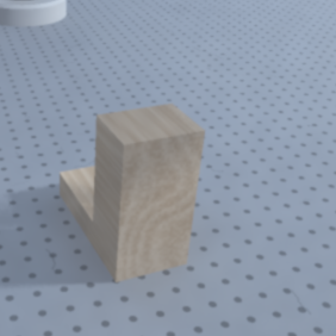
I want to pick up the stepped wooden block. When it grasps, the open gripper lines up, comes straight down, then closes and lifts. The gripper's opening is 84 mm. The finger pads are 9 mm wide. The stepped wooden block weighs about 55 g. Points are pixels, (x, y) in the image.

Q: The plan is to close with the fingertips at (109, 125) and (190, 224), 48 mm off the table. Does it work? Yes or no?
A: Yes
